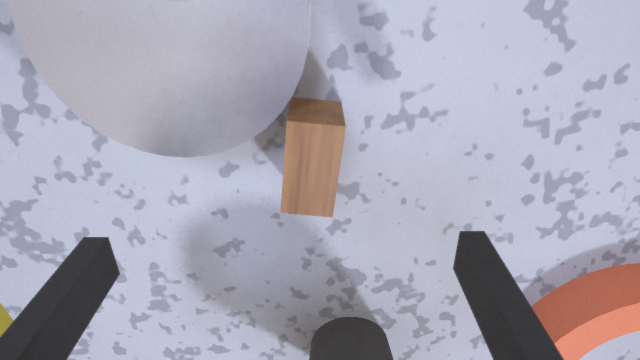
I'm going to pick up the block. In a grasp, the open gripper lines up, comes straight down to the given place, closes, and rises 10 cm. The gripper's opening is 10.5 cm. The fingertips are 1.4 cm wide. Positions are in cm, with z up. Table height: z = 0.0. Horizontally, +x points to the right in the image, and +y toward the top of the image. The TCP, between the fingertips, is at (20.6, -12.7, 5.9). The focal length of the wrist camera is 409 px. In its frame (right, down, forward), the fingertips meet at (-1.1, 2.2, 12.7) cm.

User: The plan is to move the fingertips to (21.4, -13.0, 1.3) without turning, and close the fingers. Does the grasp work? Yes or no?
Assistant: Yes

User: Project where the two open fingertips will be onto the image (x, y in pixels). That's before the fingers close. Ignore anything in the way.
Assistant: (184, 189) and (438, 185)

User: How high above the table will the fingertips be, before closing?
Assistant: 1.3 cm
